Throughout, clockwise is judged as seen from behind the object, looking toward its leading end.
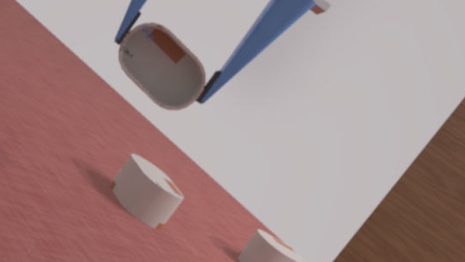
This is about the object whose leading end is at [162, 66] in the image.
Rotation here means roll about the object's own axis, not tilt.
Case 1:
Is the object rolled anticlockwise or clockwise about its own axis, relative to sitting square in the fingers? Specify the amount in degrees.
anticlockwise, 9 deg
